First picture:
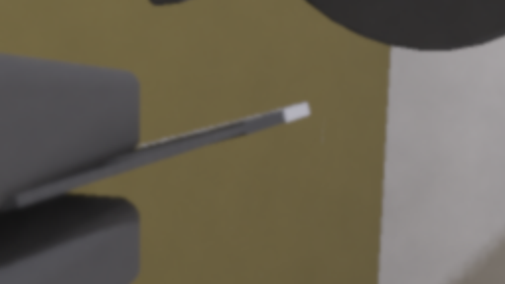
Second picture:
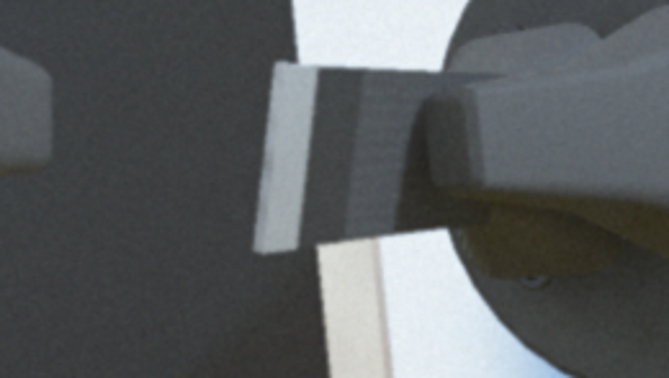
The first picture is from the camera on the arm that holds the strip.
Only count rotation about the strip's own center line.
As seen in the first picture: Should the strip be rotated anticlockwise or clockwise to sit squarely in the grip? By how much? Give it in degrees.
16° clockwise
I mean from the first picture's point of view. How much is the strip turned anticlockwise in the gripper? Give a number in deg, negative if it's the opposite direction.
16
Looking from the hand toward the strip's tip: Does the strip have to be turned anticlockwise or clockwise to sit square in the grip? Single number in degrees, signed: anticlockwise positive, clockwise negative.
-16
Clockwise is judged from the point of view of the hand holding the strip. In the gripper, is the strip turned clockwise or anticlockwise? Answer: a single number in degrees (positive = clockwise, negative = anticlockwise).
-16
